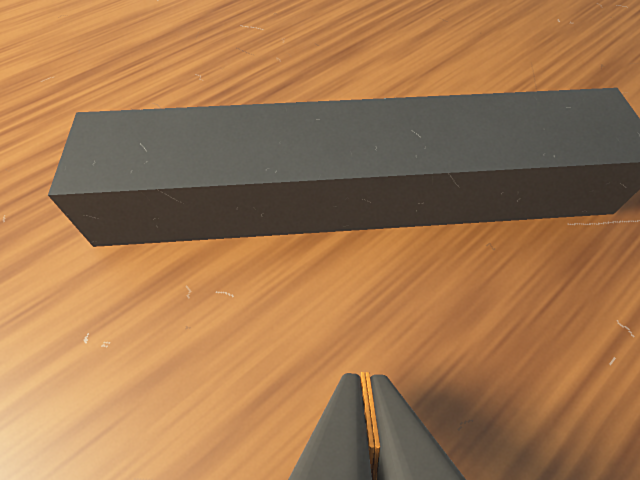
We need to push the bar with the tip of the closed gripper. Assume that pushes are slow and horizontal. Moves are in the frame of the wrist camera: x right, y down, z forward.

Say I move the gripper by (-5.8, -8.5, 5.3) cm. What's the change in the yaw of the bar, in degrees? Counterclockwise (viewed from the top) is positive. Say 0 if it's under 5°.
-31
